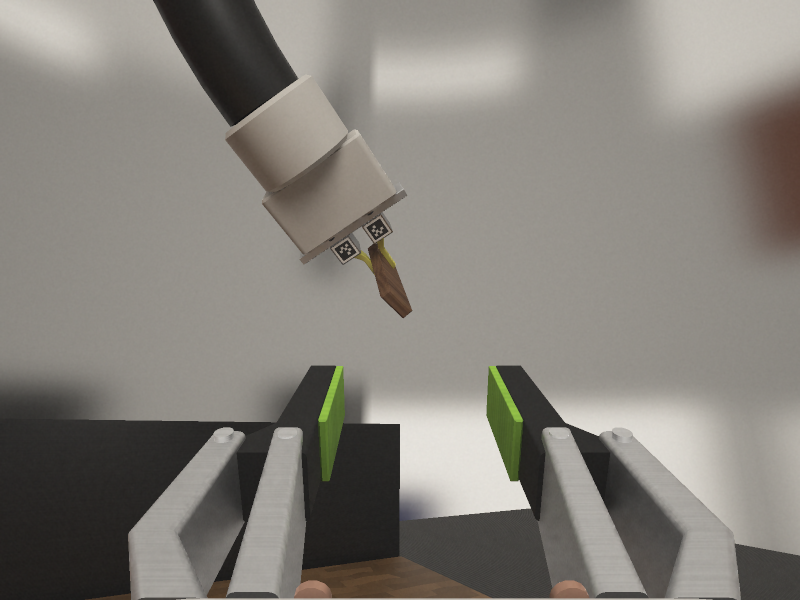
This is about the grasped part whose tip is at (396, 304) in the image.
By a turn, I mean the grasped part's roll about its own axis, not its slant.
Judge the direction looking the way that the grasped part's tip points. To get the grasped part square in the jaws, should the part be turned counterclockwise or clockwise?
Counterclockwise
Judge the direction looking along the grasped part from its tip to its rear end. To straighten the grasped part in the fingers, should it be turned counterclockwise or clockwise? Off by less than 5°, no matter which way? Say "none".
Clockwise
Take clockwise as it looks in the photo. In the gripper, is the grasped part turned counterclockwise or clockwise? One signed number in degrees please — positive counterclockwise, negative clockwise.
8
